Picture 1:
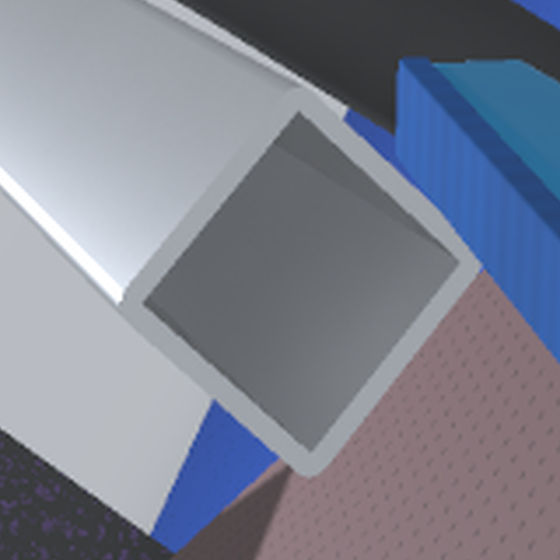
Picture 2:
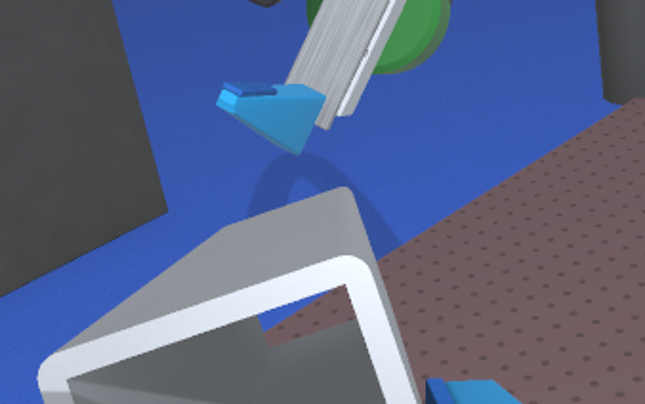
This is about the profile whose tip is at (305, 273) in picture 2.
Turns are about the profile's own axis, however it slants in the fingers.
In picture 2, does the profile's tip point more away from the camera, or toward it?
Away
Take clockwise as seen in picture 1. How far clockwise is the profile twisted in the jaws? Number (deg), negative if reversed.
+17.0
